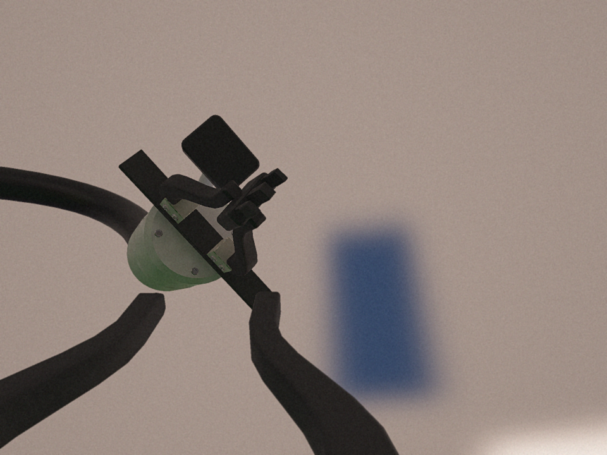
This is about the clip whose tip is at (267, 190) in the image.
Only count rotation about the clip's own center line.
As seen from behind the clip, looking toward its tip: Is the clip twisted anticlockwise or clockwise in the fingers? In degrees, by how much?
clockwise, 7 degrees

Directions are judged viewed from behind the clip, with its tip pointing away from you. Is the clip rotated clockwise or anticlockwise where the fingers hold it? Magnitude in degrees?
clockwise, 7 degrees

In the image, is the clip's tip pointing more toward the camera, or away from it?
toward
